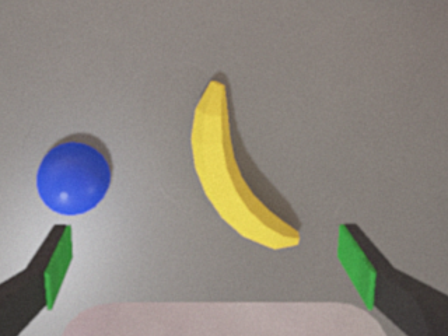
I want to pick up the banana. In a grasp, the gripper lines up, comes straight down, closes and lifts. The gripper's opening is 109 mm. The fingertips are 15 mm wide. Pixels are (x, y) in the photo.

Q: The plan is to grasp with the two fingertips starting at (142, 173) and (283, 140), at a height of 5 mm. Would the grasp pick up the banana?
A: Yes
